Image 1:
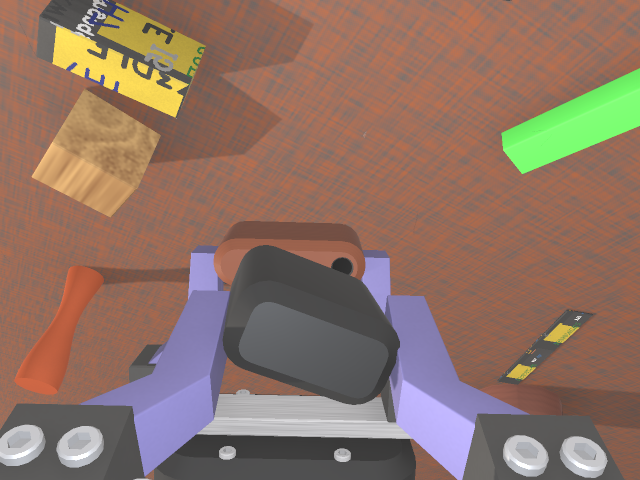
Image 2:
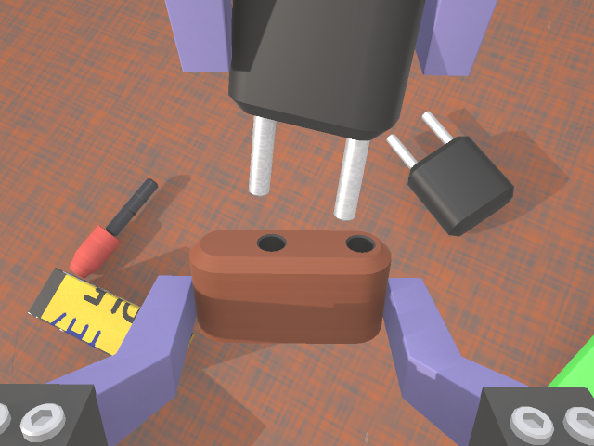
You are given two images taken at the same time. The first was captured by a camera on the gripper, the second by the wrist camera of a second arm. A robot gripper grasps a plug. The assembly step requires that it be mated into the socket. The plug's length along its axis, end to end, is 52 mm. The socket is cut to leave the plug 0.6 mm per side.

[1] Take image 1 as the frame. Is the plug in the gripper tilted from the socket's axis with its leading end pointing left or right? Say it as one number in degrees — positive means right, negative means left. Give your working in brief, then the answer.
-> Leading end at (295, 271)
50 mm back along its center line: (313, 346)
If it were straight, that would be at (285, 363)
The difference has a component of 27.0 px right
At about 5.6 px/mm, that's 27.0 / 5.6 = 4.8 mm
Its tail end leans asin(4.8 / 50) = 6° that way, so its leading end points left
Final answer: -6
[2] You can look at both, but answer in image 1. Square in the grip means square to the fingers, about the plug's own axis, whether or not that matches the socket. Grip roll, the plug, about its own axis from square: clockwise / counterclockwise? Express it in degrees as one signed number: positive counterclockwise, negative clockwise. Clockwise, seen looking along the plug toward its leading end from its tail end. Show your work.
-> Across its leading end, its midline runs from (254, 255) to (334, 286)
Square in the fingers, that would run from (251, 271) to (338, 271)
So it's rolled about 21° clockwise
Final answer: -21
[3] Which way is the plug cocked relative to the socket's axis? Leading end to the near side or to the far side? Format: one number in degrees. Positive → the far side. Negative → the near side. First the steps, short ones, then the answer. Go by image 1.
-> If it were straight, the plug would be seen about 19° from end-on
It's seen about 16° from end-on
Its tail end leans 19 - 16 = 3° to the near side, so its leading end points to the far side
Final answer: 3
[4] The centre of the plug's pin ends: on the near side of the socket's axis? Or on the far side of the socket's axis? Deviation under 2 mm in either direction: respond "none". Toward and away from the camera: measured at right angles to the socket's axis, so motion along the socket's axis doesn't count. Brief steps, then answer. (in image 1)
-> Image 1: leading end at (295, 271), socket at (308, 267)
Image 2: leading end at (300, 204), socket at (316, 243)
Let g be the gap along the axis, d the offset away from image 1's camera, and s the offset to the right in image 1
s ≈ -3.6 mm
In image 1 it looks 1.2 mm out along the axis: 0.32 g + 0.95 d + 0.03 s = 1.2
In image 2 it looks 7.8 mm out along the axis: 0.81 g - 0.59 d + 0.01 s = 7.8
Solving: g = 8.6 mm, d = -1.5 mm
Final answer: none
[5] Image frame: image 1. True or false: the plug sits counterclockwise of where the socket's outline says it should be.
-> False.
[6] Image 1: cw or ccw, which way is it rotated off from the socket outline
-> cw
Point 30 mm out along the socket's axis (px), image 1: (307, 309)
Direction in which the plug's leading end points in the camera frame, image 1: [-0.11, -0.21, 0.97]
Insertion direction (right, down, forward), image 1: [-0.01, -0.28, 0.96]
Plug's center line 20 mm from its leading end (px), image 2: (312, 111)
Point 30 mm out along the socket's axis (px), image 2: (322, 109)
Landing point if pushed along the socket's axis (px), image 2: (299, 238)
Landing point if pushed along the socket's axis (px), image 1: (296, 261)
